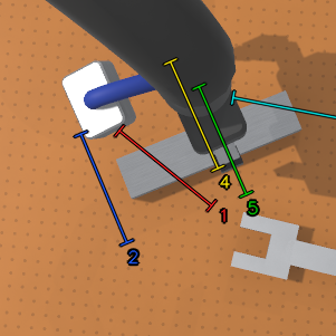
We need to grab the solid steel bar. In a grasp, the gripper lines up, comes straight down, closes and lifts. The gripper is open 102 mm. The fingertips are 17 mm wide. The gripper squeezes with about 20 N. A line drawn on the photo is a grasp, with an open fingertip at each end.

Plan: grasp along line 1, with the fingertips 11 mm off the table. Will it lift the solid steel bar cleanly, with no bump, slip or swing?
No
